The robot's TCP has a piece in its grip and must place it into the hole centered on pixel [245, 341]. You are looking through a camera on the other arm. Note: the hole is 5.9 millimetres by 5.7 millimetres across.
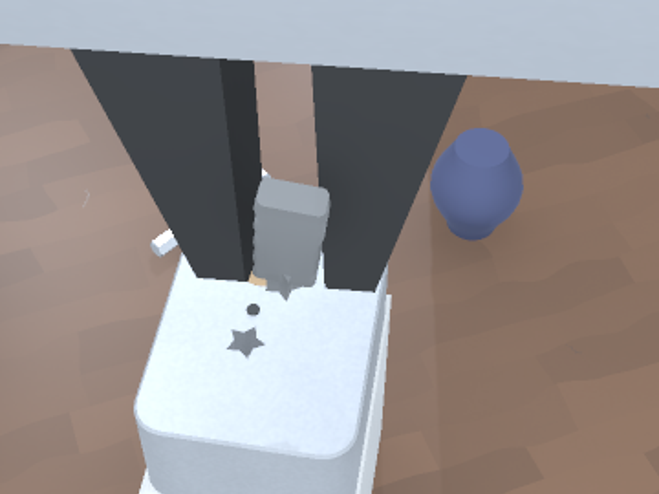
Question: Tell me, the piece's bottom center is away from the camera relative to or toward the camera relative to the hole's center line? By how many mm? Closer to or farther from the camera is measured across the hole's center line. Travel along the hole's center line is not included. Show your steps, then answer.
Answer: Bottom at (283, 283), hole at (245, 341)
Gap along the axis ≈ 11.8 mm
Pushed straight in, it lands at (285, 331)
Its miss has a component of 7.2 px away from the camera
Scale that way ≈ 5.55 px/mm
Offset = 7.2 / 5.55 = 1.3 mm
=> Away, 1.3 mm
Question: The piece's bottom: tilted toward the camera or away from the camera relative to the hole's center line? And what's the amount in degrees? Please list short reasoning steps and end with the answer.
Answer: If it were straight, the piece would be seen about 37° from end-on
It's seen about 18° from end-on
Its upper end leans 37 - 18 = 19° toward the camera, so its bottom points away from the camera
=> Away, 19°
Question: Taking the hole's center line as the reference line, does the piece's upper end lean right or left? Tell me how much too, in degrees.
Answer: Right, 2°
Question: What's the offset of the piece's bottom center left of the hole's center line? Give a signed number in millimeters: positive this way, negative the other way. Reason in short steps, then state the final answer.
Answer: Bottom at (283, 283), hole at (245, 341)
Gap along the axis ≈ 11.8 mm
Pushed straight in, it lands at (285, 331)
Its miss has a component of 41.1 px right
Scale that way ≈ 6.75 px/mm
Offset = 41.1 / 6.75 = 6.1 mm
=> -6.1
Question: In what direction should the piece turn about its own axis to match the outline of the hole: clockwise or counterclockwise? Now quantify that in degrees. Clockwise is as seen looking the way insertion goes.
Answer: 0°
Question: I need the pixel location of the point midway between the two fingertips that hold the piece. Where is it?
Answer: (294, 260)
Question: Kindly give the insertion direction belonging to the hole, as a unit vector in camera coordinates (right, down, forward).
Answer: [-0.01, 0.66, 0.75]
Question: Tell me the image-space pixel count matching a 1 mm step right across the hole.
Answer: 6.8
